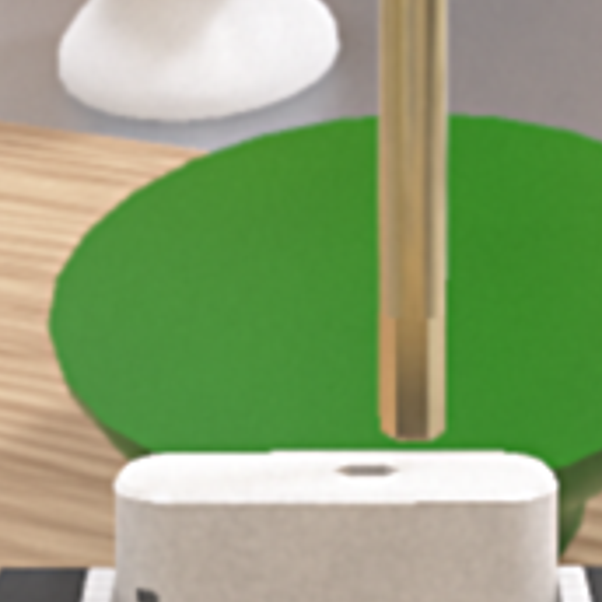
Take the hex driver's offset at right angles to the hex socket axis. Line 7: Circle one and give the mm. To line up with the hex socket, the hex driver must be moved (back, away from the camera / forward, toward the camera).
Forward, toward the camera, 1.8 mm
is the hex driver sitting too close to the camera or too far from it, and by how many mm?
too far from the camera, 1.8 mm
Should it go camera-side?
Yes.
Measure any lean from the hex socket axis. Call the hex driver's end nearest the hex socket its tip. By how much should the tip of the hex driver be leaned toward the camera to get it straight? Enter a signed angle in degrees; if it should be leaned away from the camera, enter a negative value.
5°
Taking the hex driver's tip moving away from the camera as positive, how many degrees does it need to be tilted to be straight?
-5°
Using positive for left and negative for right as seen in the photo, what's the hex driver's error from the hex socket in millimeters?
-3.6 mm
